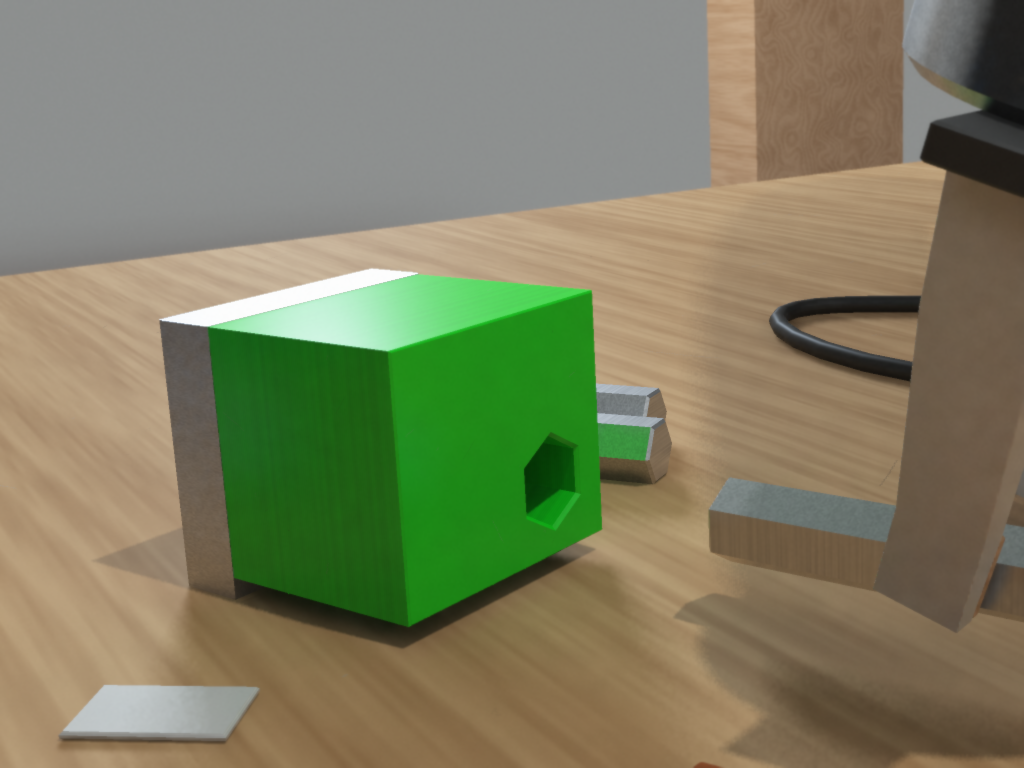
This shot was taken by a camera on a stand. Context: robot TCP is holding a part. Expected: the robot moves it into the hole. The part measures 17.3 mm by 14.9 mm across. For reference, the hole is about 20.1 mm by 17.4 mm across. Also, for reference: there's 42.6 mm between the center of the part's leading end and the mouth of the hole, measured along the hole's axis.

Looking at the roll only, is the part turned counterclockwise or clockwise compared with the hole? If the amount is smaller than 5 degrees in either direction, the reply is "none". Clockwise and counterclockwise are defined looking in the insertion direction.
none
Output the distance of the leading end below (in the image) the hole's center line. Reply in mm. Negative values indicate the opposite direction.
1
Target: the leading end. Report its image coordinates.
x=727, y=519
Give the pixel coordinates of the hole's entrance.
x=553, y=481
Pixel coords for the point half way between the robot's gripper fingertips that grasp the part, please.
x=953, y=580
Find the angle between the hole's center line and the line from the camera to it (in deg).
54 degrees
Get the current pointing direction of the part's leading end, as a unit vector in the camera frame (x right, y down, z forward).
[-0.78, -0.11, 0.62]
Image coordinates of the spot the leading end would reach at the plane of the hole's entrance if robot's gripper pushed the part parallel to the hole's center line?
x=553, y=486
